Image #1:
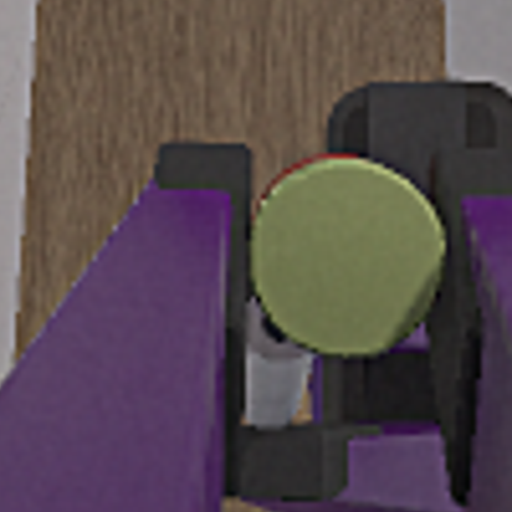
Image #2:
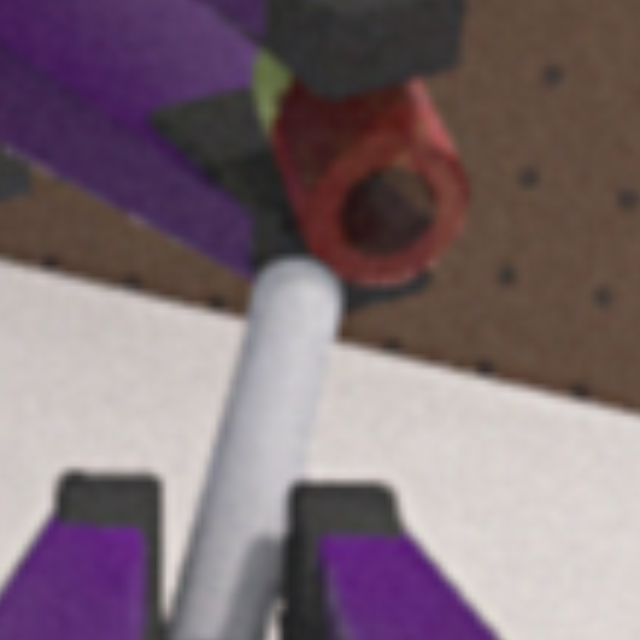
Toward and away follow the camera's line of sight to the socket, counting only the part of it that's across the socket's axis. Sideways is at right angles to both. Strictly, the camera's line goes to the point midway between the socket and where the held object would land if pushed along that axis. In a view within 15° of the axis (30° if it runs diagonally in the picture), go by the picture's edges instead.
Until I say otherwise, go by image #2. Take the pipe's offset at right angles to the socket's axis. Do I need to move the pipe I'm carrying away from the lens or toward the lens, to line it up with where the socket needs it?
I need to move it toward the lens.
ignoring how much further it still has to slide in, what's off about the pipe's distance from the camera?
it's too far
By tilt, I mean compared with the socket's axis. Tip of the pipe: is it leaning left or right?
Right.
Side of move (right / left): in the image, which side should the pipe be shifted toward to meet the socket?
Right
